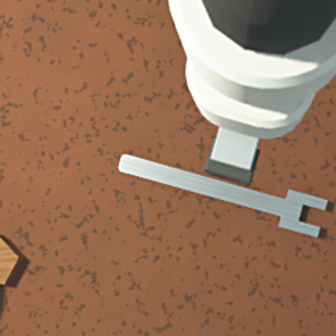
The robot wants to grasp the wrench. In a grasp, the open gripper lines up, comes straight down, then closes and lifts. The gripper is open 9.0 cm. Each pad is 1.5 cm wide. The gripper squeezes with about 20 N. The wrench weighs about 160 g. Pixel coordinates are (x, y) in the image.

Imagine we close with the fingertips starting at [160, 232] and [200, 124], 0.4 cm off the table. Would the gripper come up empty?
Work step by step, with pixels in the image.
Way in: clear.
The fingers overlap it by 0.4 cm from their tips.
Width at the pads: 1.4 cm
Once gripped, the pads press on it head-on.
Weight: about 160 g
Center of mass: [230, 193], 4.1 cm horizontally from the middle of where it's gripped
The pads can hold that.
Answer: No
